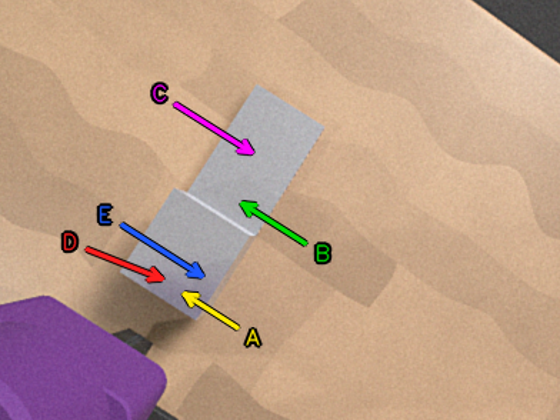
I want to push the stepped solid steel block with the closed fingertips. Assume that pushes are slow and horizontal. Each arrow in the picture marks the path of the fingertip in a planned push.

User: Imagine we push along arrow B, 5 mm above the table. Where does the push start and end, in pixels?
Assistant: From [305, 243] to [242, 203]

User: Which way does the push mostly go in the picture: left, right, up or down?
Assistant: left

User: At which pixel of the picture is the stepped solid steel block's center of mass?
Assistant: [209, 229]

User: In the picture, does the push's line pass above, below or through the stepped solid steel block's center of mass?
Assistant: Above it

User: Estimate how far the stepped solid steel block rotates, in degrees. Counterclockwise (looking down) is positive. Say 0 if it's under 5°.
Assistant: 22
